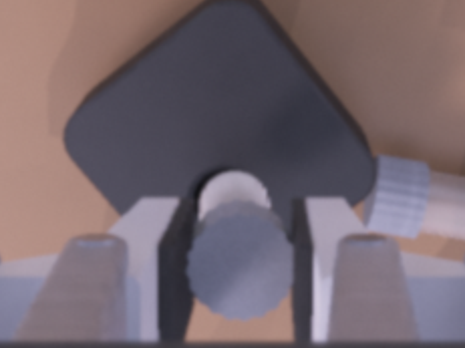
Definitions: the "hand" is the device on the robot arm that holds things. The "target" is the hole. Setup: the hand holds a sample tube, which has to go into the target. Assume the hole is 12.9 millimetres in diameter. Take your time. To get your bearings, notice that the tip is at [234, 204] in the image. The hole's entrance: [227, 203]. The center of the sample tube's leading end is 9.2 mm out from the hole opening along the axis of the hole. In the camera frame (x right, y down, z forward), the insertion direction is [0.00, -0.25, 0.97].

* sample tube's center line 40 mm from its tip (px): [241, 263]
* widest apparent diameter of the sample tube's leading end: 62 px
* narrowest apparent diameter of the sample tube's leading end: 60 px
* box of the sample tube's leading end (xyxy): [203, 174, 265, 234]
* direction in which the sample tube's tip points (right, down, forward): [-0.06, -0.12, 0.99]
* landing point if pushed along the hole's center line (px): [236, 187]
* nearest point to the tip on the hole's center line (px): [225, 220]

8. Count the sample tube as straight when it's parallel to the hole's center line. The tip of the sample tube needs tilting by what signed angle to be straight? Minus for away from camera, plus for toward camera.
+8°

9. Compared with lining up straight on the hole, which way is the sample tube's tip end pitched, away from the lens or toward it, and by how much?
Away from the lens, 8°

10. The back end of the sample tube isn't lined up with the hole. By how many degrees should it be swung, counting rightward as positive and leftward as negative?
-2°

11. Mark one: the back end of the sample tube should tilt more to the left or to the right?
left

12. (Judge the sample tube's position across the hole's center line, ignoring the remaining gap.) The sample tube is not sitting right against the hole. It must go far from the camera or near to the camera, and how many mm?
Far from the camera, by 3.1 mm.
